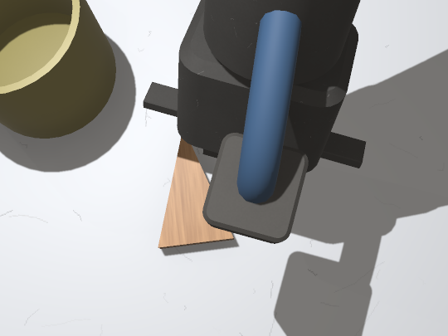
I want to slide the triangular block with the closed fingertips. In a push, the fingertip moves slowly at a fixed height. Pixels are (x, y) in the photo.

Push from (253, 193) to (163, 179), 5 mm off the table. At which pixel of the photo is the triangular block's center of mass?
(192, 204)

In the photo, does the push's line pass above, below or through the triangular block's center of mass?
Above it

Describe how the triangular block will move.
It slides, and turns counterclockwise by about 45° (seen from above).
